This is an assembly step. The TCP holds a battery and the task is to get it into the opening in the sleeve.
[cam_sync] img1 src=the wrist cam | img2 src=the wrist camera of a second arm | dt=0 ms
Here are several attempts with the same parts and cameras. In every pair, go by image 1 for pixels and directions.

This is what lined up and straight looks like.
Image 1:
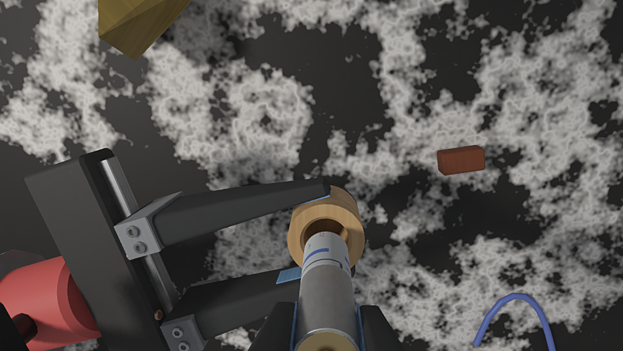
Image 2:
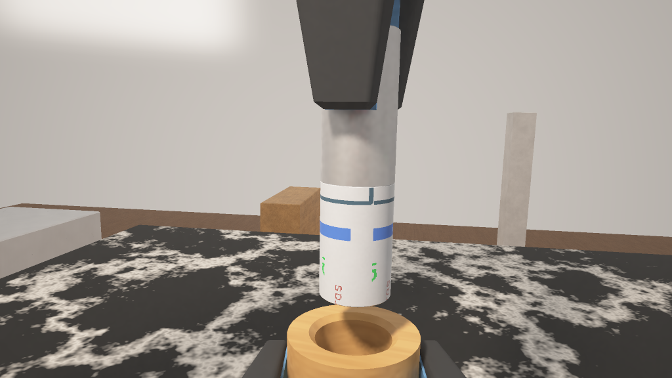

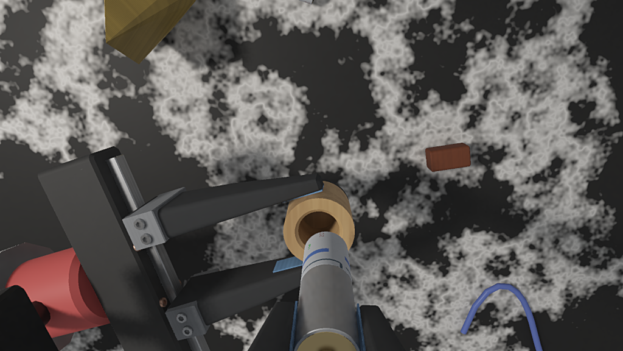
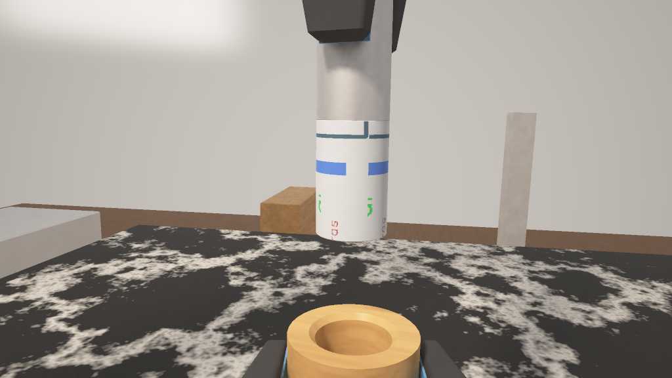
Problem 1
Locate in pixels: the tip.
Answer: (326, 251)
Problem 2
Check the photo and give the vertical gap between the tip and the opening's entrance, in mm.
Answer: 25.5

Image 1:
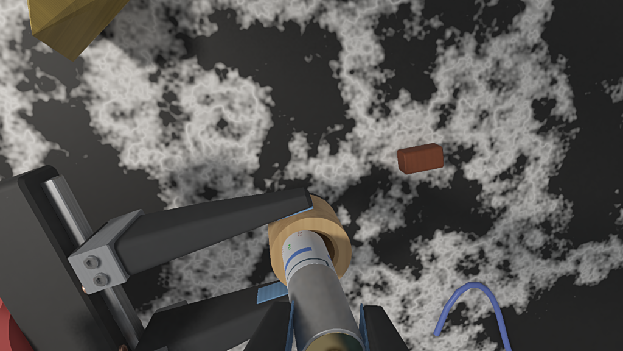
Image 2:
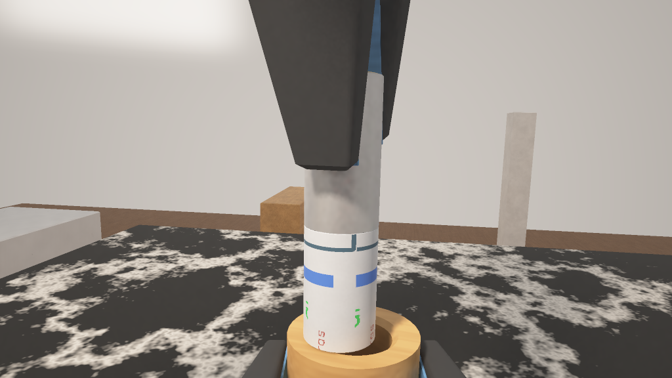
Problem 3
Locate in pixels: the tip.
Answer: (303, 250)
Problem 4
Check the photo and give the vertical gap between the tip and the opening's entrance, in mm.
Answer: 0.2

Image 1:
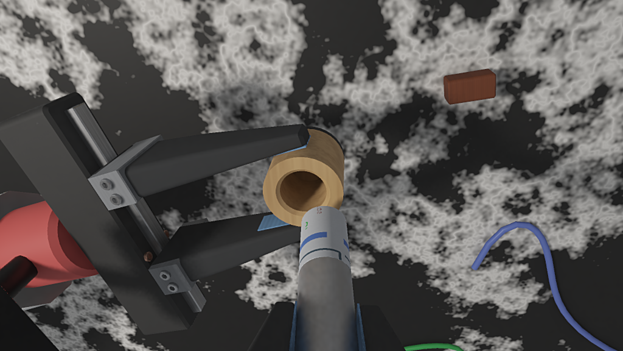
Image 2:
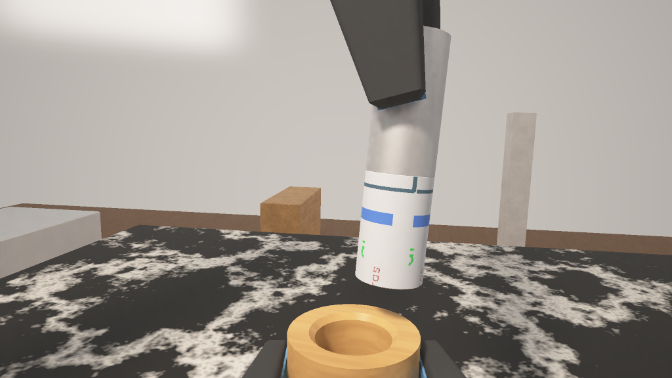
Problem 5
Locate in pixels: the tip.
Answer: (323, 223)
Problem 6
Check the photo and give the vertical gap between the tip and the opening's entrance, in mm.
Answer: 12.0

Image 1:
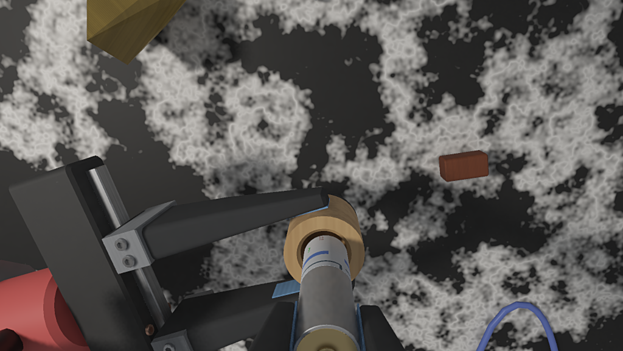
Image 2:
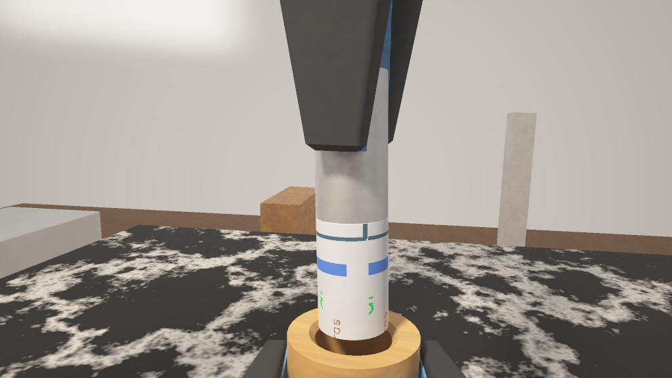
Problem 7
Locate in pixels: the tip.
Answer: (325, 255)
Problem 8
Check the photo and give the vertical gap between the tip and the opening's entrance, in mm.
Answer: 1.6
